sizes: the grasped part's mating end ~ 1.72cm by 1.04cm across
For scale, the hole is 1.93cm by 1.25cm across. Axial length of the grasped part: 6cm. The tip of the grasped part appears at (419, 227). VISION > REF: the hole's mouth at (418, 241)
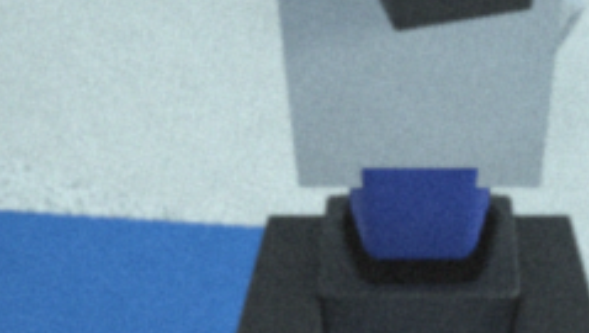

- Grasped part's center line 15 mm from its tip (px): (419, 133)
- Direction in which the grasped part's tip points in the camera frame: [0.00, 0.70, 0.71]
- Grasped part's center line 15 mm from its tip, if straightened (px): (419, 133)
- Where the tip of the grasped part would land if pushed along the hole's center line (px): (419, 233)
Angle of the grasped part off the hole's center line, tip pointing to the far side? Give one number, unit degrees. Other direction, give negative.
0
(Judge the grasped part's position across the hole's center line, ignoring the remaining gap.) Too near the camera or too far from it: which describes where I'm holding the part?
Too far from it.
